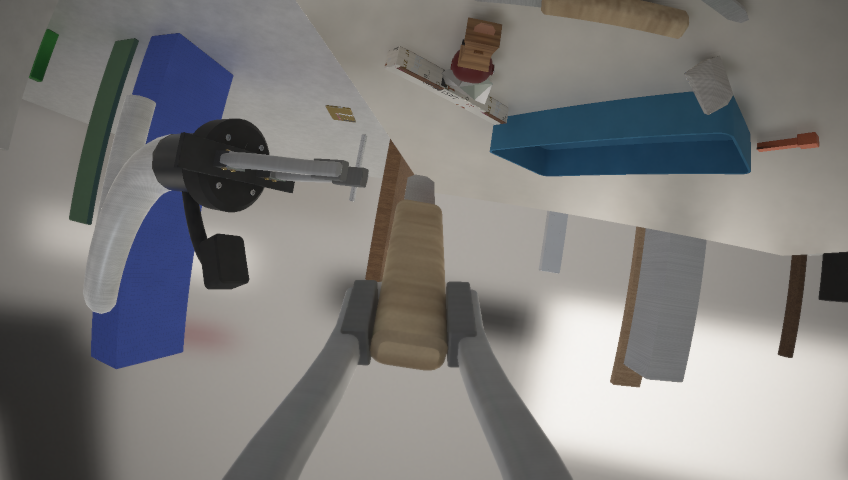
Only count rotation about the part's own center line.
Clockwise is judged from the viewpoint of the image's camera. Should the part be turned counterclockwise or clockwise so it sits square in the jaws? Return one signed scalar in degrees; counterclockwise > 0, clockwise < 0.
+10

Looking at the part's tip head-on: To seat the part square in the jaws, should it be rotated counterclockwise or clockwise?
Clockwise
